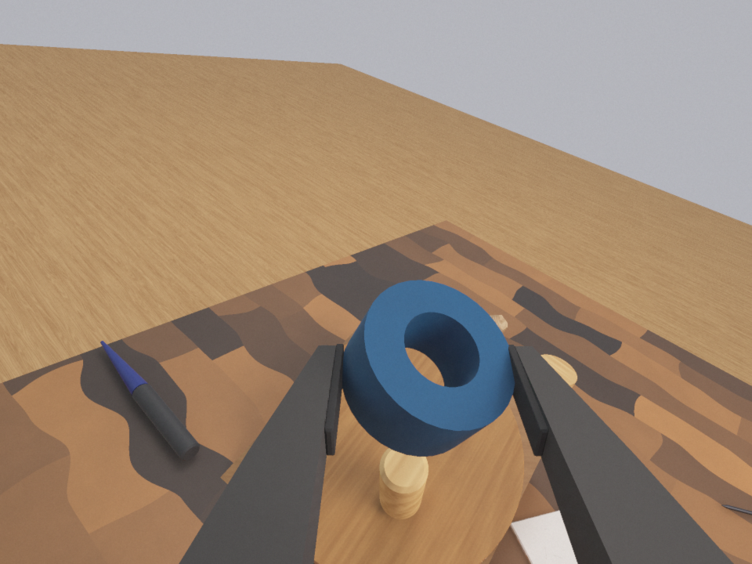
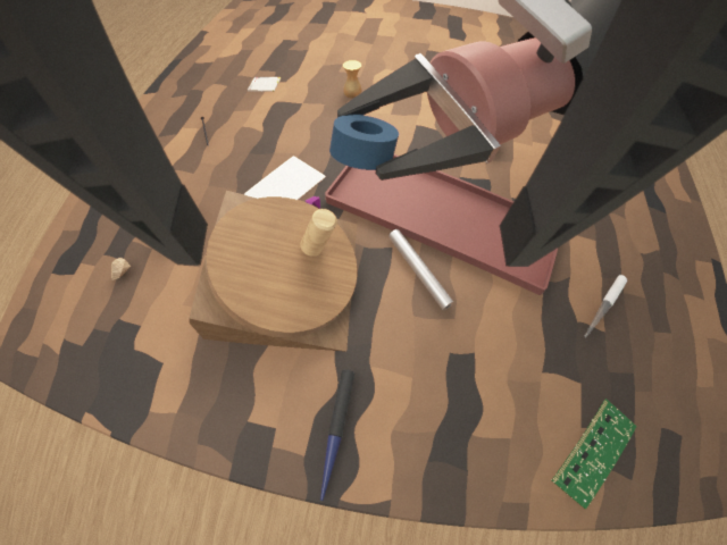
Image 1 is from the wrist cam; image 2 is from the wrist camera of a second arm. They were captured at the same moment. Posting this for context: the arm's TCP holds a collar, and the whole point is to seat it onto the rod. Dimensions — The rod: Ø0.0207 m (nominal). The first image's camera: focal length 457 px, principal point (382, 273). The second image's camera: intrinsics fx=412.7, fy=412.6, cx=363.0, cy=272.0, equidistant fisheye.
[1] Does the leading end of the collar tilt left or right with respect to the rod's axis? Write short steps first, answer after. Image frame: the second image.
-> Leading end at (361, 154)
20 mm back along its center line: (366, 127)
If it were straight, that would be at (372, 133)
The difference has a component of 8.0 px left
At about 1.57 px/mm, that's 8.0 / 1.57 = 5.1 mm
Its back end leans asin(5.1 / 20) = 15° that way, so its leading end points right
So: right

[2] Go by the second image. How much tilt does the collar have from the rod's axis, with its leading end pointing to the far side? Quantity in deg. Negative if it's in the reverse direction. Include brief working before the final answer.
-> If it were straight, the collar would be seen about 49° from end-on
It's seen about 64° from end-on
Its back end leans 64 - 49 = 15° to the far side, so its leading end points to the near side
So: -15

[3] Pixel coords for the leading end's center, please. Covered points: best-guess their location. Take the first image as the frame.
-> (411, 380)

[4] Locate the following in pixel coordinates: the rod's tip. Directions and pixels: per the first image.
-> (404, 465)

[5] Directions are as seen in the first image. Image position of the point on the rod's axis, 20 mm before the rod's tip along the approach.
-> (406, 448)

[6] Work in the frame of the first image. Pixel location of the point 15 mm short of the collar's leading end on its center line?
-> (433, 357)

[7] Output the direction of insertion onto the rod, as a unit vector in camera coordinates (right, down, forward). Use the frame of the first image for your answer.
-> [-0.01, 0.65, 0.76]

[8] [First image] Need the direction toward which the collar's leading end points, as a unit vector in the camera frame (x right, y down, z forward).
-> [-0.35, 0.59, 0.73]

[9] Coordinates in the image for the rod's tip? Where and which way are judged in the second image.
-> (325, 218)

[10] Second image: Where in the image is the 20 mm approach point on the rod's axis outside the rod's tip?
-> (332, 203)

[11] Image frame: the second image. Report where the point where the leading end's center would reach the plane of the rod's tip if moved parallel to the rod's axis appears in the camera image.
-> (327, 219)

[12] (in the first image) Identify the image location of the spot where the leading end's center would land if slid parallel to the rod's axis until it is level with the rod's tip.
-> (401, 469)
